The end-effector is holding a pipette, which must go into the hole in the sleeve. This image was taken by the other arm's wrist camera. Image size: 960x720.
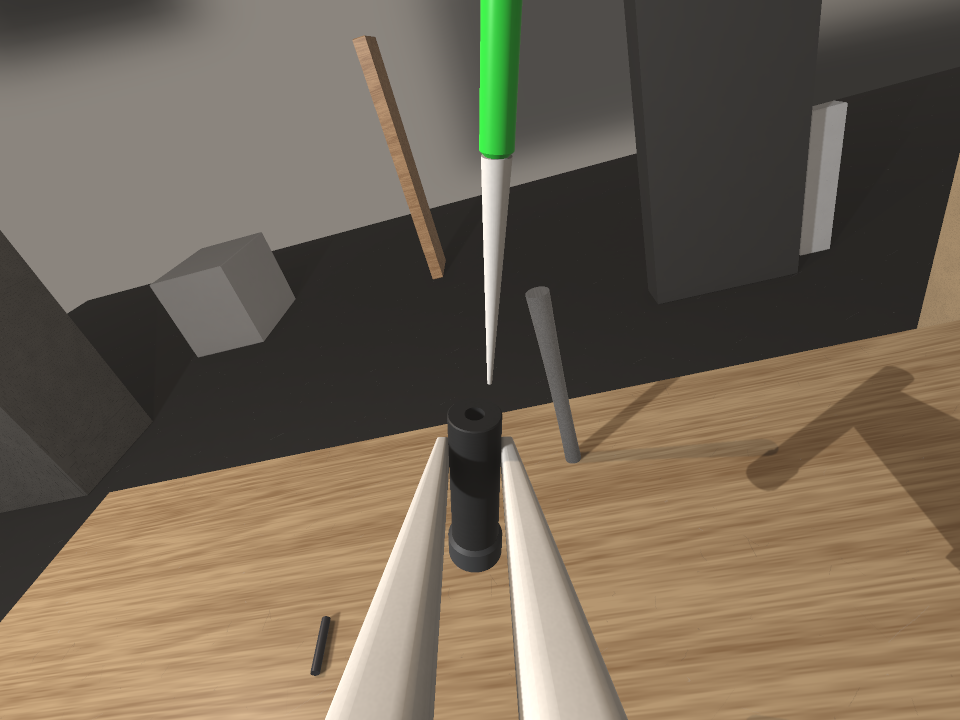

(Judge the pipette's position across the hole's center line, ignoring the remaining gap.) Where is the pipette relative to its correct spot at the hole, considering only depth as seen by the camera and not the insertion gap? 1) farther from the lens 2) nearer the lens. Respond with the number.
2
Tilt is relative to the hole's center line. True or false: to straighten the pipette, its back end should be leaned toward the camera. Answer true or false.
false
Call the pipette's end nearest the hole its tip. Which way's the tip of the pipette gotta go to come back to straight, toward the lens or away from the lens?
Toward
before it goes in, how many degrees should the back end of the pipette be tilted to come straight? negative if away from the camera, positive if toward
-4°
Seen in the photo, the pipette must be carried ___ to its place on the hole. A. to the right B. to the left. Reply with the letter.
B
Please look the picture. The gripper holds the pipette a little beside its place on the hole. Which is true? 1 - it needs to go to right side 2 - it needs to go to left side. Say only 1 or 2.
2
